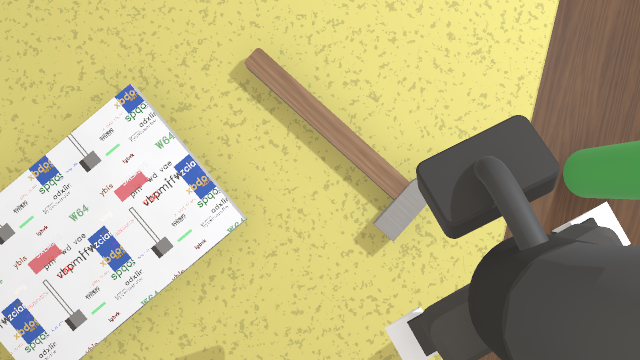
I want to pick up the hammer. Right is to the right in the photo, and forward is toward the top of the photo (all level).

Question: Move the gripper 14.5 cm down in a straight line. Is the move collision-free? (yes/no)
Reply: no
